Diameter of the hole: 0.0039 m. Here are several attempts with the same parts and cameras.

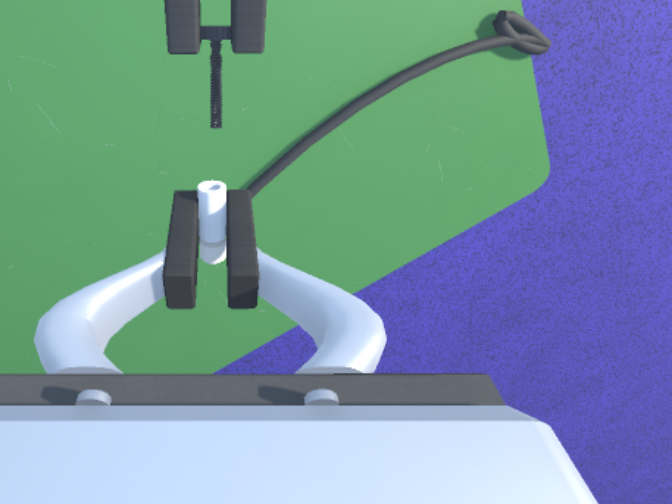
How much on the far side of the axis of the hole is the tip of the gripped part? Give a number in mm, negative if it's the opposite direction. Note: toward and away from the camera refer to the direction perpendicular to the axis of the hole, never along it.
-1
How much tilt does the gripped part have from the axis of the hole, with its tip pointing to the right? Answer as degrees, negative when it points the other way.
-0.3
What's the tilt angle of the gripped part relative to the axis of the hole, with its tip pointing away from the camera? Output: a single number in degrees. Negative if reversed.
-3.9

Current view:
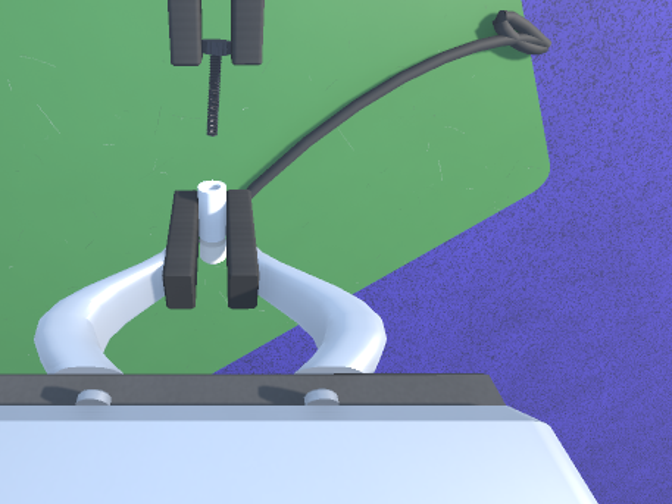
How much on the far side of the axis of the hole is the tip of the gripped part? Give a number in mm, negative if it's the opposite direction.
+4
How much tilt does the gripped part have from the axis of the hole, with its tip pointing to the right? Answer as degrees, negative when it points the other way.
-3.6
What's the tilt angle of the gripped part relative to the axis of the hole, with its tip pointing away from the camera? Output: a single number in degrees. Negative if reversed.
+0.2

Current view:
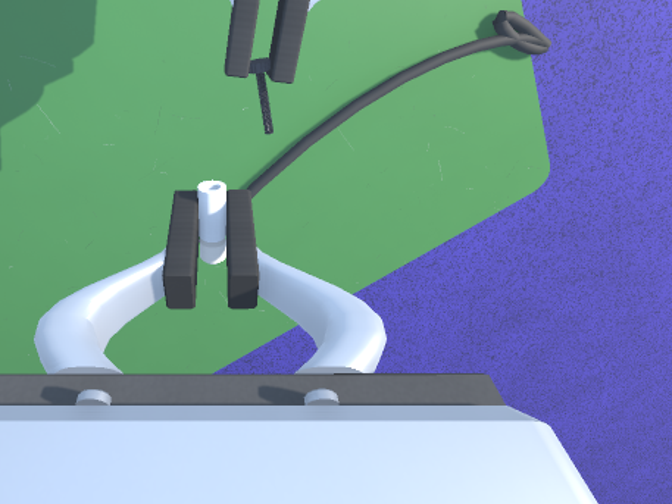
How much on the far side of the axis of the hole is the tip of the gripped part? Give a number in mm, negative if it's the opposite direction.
+29
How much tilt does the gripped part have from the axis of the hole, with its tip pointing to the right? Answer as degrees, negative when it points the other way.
+11.1
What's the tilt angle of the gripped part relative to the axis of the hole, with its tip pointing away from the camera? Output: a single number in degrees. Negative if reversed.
+2.5

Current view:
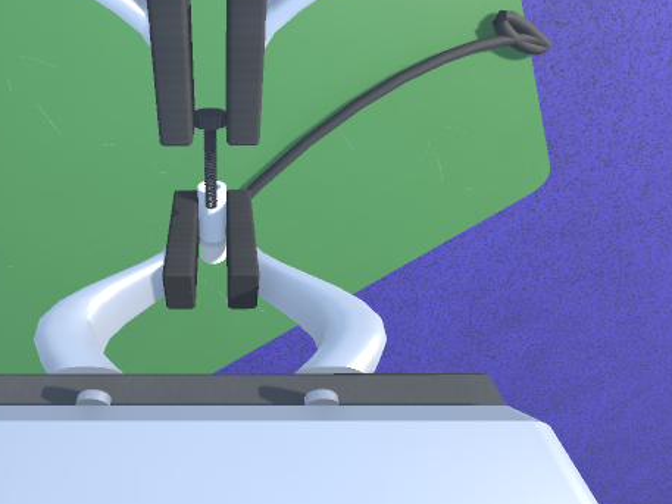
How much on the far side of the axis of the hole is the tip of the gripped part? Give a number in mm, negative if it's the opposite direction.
-11
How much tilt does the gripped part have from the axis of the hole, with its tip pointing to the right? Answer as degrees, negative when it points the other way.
0.0
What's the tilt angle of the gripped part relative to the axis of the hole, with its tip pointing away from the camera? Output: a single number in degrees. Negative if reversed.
0.0

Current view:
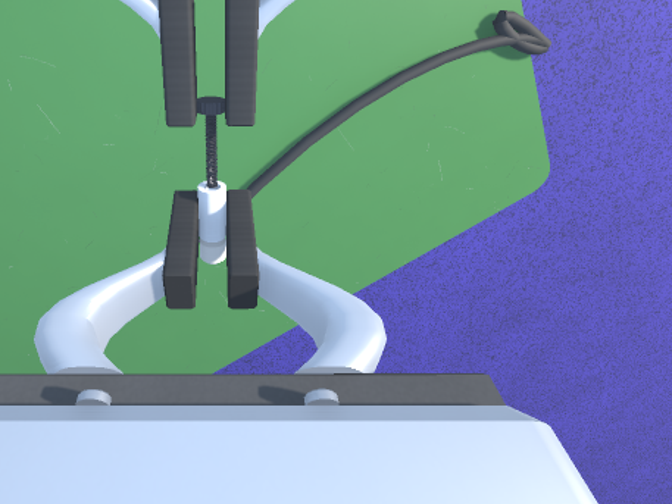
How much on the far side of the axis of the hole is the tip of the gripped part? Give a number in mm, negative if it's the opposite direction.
0
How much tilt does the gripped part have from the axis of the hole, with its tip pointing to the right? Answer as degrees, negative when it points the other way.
0.0
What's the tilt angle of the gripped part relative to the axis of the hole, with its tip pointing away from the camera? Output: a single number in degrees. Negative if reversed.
0.0

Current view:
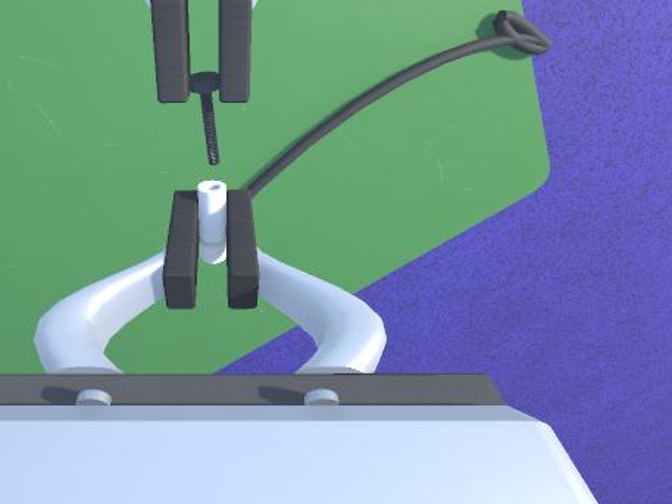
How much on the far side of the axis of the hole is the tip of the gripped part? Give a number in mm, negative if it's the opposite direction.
+1
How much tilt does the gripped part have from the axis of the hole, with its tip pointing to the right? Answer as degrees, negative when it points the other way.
+5.5
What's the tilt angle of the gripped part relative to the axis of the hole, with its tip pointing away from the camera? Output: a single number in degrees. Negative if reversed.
+7.3

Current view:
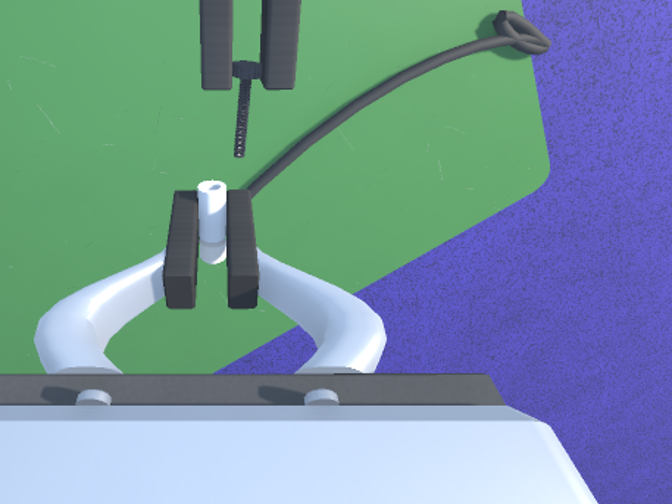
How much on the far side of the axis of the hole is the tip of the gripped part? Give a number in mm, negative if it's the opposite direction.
0
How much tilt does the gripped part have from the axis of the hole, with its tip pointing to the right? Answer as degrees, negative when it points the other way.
-3.6
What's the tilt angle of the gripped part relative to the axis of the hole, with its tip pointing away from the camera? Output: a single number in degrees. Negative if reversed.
+1.6

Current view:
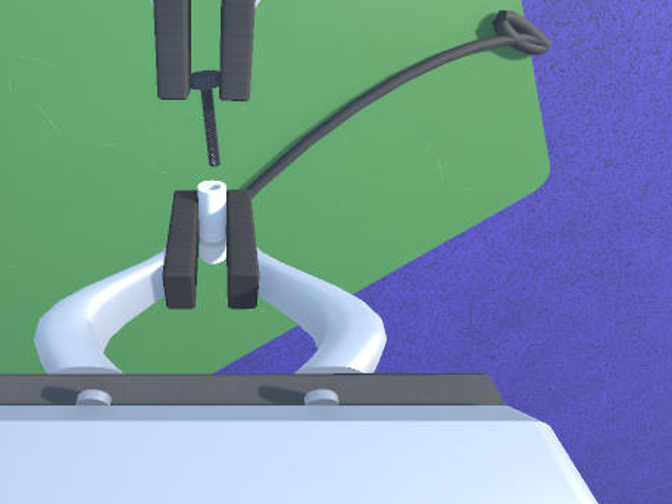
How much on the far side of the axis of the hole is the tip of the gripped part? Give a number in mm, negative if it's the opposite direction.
-1
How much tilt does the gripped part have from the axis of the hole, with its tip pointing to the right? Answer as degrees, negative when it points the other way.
+5.3
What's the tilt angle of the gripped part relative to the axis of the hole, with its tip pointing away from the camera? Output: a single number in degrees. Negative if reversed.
+1.3
